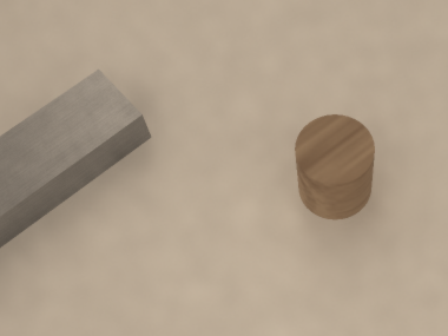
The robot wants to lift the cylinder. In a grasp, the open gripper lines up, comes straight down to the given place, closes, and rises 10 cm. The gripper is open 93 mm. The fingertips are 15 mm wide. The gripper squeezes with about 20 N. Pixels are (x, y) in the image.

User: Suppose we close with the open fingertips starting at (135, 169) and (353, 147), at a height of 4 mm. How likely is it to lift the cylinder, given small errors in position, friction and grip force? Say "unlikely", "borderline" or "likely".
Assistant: unlikely
